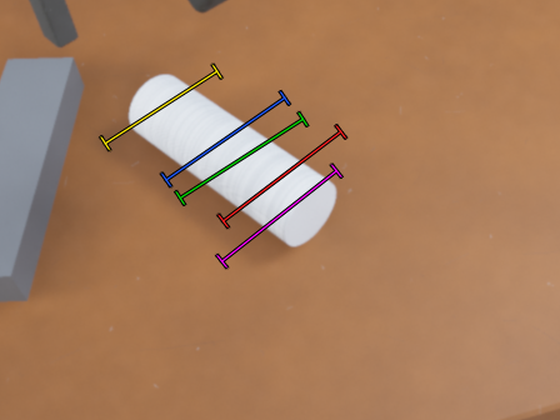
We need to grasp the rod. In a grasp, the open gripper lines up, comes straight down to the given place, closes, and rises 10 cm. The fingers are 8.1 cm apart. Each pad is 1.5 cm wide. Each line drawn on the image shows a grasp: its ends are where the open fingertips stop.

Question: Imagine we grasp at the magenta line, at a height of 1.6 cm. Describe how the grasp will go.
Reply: It's held firmly, and lifts cleanly.
